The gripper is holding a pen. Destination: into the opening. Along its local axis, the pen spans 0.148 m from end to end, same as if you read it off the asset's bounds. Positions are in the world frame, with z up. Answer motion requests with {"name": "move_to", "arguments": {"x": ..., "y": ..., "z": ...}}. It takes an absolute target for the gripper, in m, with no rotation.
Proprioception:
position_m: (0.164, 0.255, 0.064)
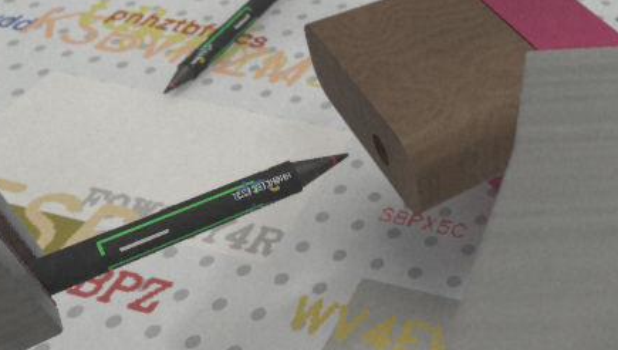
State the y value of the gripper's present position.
0.255
